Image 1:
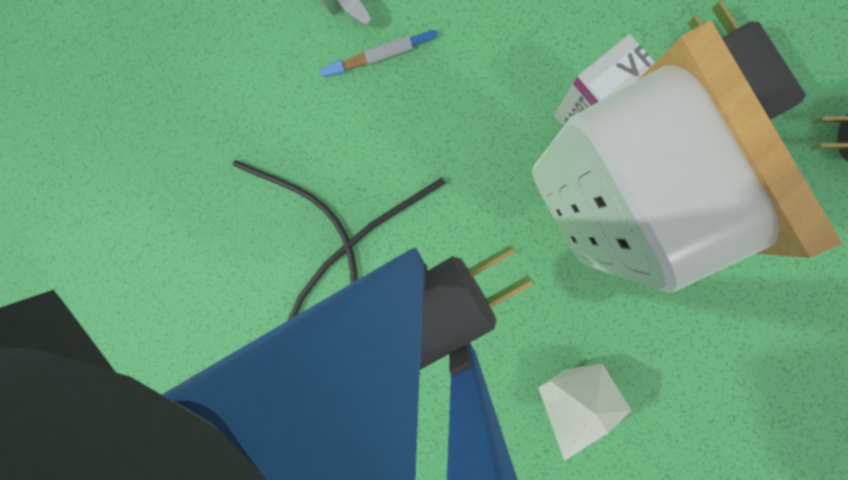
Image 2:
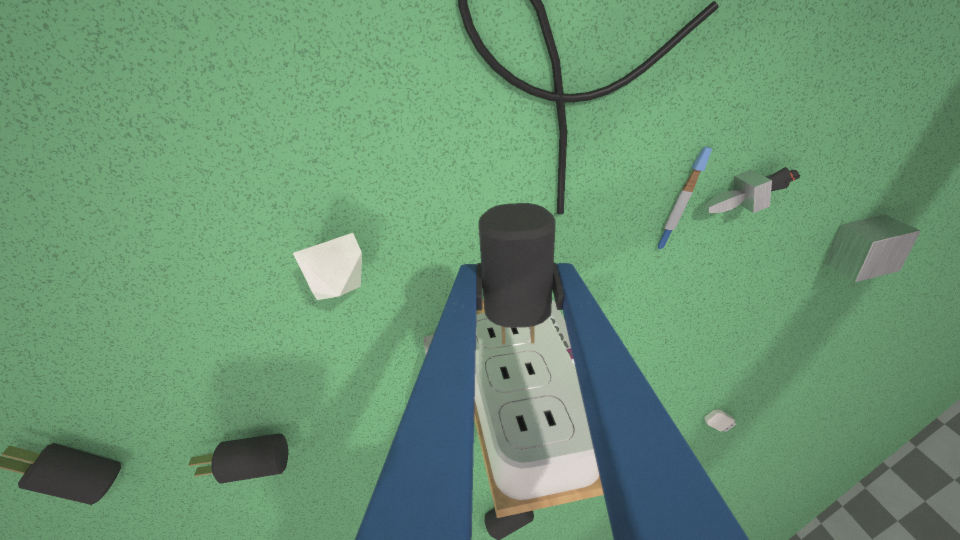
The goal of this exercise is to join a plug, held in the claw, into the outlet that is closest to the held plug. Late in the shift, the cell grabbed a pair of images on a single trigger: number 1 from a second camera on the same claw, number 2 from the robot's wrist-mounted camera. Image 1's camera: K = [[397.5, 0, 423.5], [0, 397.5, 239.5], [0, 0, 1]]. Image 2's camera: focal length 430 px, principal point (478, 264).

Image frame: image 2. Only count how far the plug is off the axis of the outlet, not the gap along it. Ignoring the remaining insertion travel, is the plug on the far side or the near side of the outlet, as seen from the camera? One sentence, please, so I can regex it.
It is on the near side.

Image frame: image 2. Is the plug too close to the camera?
Yes.

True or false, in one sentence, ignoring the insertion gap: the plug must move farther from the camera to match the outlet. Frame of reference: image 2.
True, it must move farther from the camera.

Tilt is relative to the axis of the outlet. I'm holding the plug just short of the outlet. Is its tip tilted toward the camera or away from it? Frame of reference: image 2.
Away from the camera.

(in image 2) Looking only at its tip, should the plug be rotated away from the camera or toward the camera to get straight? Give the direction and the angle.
Toward the camera, 2°

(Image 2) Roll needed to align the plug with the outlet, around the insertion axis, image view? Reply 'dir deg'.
ccw 12

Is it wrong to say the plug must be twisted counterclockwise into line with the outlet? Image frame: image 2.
No

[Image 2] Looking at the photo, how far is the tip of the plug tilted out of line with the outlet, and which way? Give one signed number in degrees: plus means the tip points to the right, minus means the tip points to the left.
2°
